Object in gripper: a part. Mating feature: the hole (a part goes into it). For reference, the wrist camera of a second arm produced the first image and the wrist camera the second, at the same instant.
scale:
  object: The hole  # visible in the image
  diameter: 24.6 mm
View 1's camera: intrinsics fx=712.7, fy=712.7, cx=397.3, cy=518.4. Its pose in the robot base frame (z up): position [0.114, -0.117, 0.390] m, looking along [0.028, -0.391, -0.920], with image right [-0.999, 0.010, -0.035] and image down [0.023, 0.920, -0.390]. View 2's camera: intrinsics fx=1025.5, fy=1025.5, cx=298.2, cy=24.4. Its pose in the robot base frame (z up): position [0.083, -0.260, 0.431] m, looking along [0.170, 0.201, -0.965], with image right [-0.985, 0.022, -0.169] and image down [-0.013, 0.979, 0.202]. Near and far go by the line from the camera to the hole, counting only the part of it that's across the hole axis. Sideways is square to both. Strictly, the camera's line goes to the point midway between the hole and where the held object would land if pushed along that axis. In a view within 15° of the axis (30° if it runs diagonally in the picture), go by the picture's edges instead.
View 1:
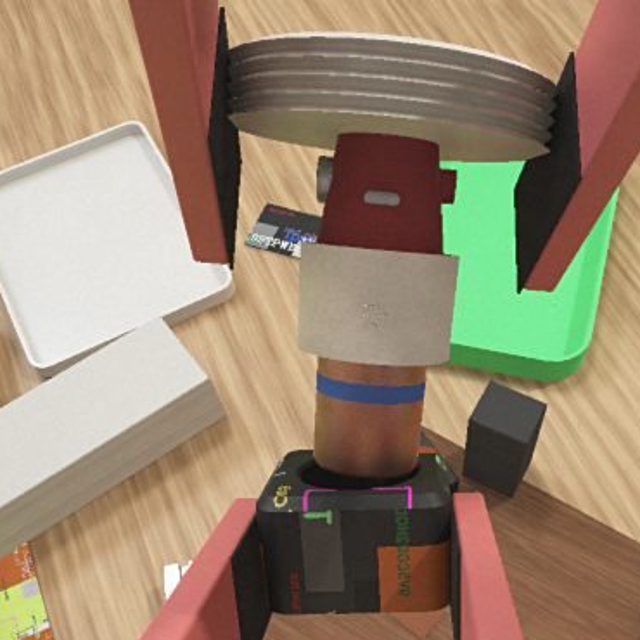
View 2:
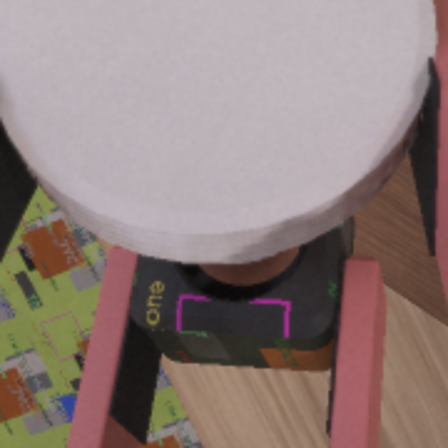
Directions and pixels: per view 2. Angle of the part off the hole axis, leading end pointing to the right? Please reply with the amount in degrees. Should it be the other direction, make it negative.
-6
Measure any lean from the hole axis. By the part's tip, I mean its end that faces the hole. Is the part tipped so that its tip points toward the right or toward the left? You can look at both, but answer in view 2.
Its tip points toward the left.
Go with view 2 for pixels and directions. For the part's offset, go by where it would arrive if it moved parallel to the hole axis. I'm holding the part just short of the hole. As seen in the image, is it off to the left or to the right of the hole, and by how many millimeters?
To the right, 1 mm
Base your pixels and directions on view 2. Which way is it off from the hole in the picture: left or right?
Right
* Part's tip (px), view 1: (365, 462)
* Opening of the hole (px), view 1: (358, 469)
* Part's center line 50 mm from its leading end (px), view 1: (384, 199)
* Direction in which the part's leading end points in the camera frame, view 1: [-0.09, 0.93, 0.37]
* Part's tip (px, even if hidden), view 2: (245, 229)
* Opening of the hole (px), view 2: (239, 233)
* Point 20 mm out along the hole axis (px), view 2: (217, 189)
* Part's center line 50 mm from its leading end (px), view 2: (224, 95)
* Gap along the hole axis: 1 mm
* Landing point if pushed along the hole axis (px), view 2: (246, 232)
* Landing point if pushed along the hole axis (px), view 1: (365, 468)
